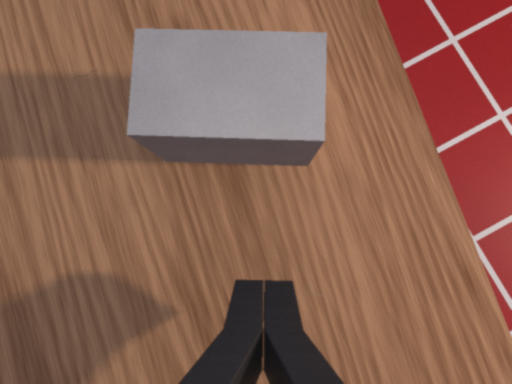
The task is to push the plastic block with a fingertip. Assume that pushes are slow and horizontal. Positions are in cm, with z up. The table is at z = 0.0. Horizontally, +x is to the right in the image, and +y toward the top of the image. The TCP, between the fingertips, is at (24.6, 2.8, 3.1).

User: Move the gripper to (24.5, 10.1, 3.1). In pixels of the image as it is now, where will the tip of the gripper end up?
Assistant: (260, 85)

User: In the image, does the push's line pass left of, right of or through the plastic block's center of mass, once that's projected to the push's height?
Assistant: Right of it

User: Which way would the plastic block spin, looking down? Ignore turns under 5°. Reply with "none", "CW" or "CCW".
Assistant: CCW

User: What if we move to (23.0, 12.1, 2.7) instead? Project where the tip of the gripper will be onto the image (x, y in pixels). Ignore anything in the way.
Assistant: (220, 41)
